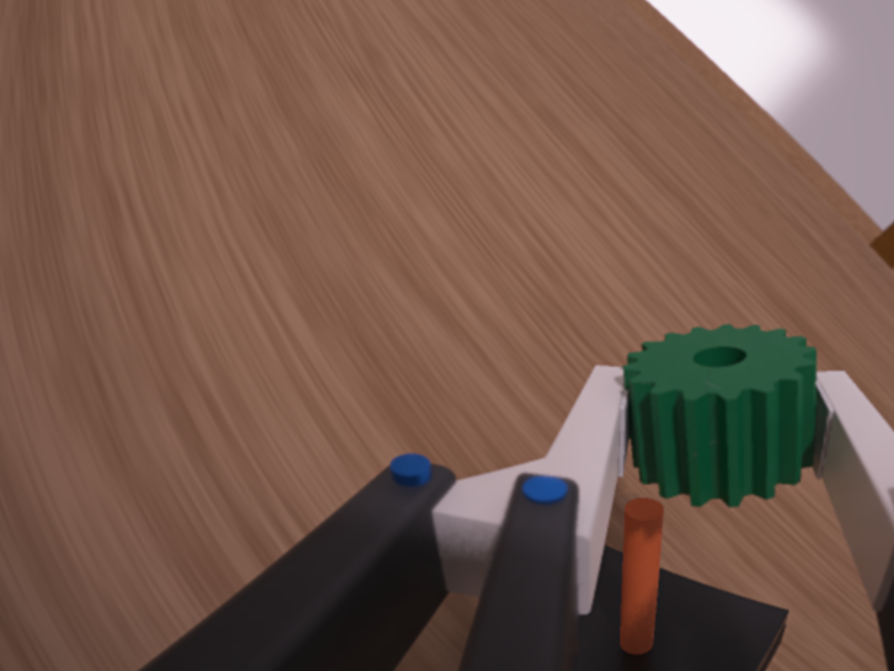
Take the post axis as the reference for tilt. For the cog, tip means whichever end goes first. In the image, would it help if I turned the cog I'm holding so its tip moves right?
No
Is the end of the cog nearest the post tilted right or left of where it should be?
right
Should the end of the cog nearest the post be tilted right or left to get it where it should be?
left
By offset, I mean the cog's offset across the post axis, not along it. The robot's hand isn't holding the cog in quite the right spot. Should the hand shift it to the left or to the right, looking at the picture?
It should shift it to the left.
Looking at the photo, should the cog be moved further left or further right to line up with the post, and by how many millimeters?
Further left, 13.6 mm
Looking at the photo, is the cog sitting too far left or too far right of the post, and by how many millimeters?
Too far right, 13.6 mm
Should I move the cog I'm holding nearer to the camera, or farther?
I should move it farther.
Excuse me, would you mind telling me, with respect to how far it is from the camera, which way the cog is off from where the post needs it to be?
Too near the camera
